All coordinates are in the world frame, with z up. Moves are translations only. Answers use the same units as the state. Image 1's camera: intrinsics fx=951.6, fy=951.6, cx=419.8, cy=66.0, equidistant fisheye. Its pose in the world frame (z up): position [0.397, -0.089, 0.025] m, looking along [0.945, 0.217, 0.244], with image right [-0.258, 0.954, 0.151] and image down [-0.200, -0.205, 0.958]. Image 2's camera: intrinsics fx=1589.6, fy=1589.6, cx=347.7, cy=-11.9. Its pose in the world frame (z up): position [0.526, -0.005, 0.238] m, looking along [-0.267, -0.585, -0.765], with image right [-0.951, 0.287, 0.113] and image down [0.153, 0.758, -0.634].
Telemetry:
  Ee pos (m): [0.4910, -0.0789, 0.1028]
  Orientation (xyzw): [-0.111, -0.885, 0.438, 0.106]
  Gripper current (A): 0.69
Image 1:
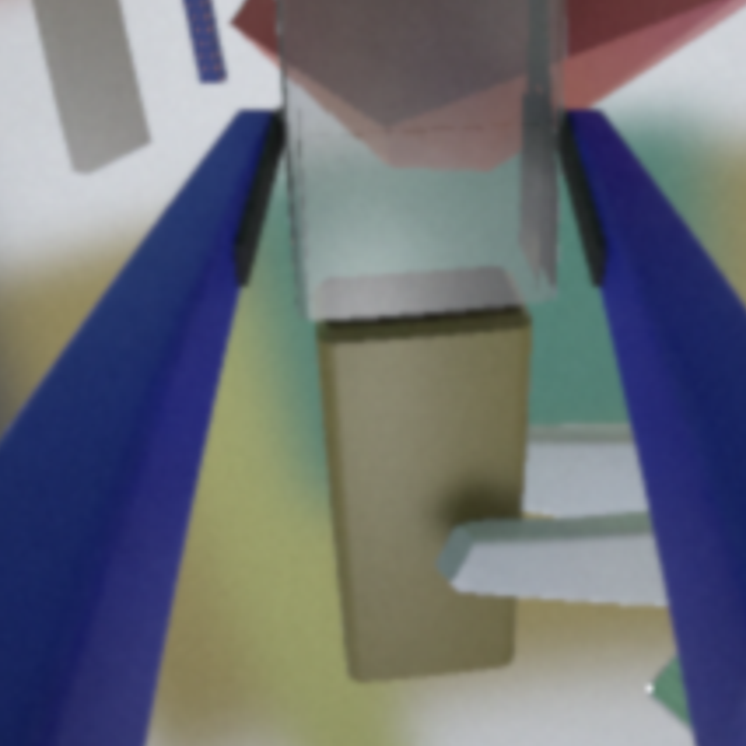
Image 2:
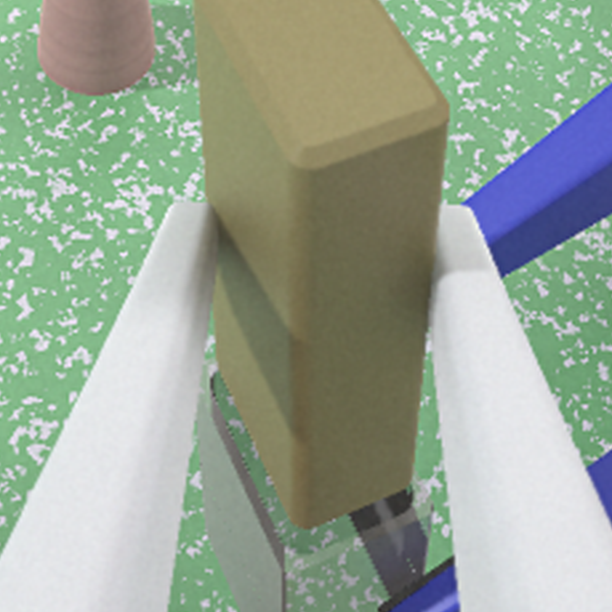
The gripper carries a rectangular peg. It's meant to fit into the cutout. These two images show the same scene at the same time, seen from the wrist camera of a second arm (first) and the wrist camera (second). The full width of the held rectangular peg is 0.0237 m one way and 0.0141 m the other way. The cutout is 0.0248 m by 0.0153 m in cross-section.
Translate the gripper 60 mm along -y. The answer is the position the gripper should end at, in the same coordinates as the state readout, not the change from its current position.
[0.4910, -0.1389, 0.1028]

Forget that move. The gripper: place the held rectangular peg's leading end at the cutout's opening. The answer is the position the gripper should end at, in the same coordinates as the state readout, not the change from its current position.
[0.4912, -0.0784, 0.1000]
